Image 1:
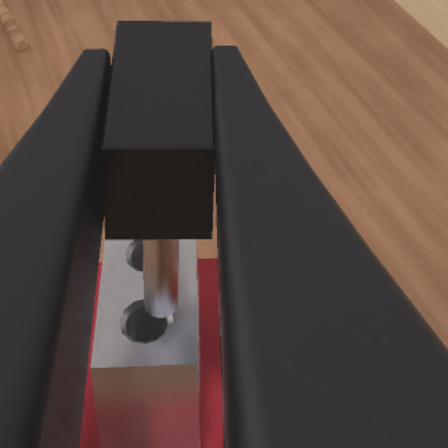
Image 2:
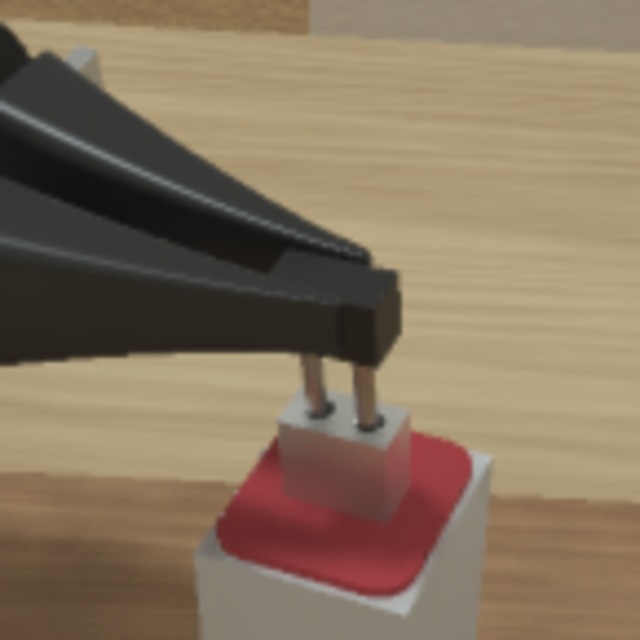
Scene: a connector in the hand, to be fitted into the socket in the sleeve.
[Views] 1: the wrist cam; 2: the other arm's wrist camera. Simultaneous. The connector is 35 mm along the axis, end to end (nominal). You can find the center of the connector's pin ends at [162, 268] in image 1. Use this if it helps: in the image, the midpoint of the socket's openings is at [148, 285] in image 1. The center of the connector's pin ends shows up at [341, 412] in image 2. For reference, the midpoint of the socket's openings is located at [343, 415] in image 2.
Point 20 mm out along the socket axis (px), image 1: [140, 183]
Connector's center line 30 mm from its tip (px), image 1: [161, 109]
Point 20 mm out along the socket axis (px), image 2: [340, 341]
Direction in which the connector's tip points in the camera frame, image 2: [0.07, 0.64, 0.76]
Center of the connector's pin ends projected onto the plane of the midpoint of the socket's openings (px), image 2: [342, 421]
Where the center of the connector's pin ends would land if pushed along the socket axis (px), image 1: [163, 281]

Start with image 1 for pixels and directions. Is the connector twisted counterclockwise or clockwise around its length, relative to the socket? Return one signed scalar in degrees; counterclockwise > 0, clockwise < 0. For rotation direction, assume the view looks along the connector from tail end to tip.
0

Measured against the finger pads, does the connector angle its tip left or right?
Left

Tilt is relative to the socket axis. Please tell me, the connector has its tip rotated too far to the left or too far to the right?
Too far to the left.

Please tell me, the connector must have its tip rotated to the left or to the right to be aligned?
To the right.

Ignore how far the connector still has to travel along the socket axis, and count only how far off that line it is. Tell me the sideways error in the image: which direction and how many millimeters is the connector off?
Right, 2.2 mm

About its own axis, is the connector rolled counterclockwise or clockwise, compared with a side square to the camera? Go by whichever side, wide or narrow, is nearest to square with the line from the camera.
Clockwise

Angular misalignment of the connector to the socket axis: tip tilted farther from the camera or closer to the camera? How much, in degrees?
Farther, 1 degree

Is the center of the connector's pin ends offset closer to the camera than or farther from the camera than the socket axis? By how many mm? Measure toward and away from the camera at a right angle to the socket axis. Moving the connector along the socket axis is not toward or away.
Farther, 0.4 mm
